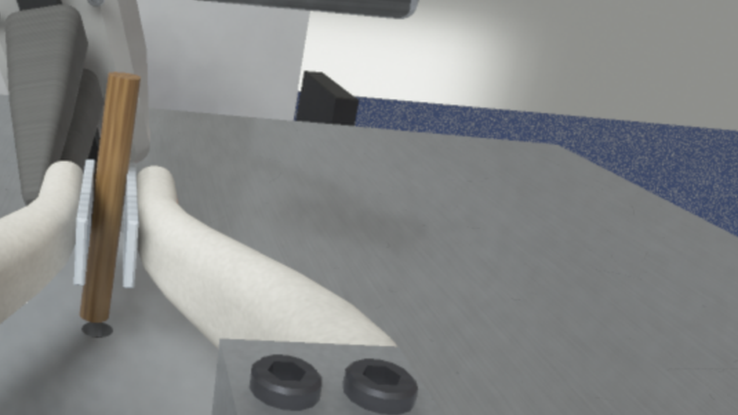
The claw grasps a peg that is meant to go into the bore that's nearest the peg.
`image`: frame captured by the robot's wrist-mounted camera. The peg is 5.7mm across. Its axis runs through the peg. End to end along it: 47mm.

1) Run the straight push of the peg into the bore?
Not yet. Swing the peg's top 2° to the left, pivoting on its tip. Shift the peg 0.9 mm to the right and 1.0 mm toward the viewer. Then guide it straight in.

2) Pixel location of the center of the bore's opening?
[97, 329]

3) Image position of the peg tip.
[94, 315]

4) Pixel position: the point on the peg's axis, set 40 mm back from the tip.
[119, 114]

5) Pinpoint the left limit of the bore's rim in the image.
[81, 328]

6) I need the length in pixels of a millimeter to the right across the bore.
5.2

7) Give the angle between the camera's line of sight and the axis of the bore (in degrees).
61°

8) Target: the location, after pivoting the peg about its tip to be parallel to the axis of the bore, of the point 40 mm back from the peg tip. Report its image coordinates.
[111, 113]

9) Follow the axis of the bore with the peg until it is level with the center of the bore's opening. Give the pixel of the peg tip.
[93, 326]

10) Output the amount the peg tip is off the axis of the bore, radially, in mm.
1.3 mm
